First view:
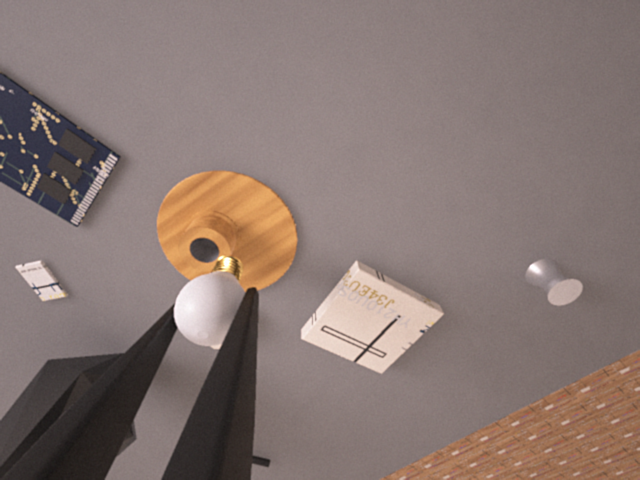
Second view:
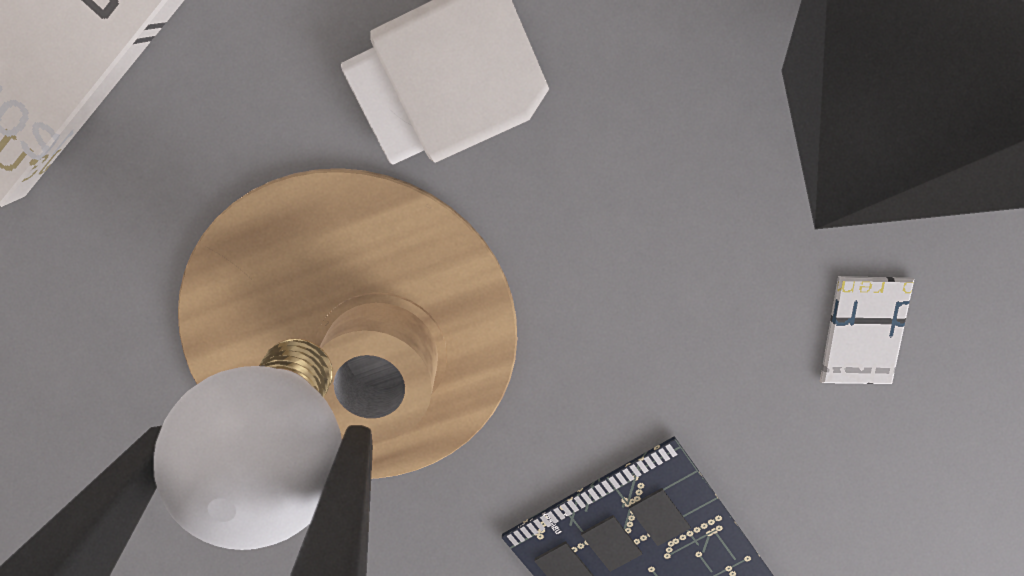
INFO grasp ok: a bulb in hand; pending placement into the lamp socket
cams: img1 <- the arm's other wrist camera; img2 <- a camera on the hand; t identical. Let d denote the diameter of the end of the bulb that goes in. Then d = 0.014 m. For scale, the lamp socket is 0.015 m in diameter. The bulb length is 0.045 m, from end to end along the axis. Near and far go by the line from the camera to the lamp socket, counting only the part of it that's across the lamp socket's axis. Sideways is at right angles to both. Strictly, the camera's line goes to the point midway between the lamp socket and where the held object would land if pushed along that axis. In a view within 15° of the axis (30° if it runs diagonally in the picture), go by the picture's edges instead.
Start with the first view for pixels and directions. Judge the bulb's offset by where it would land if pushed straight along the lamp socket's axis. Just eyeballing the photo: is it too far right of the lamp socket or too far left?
It's too far right.
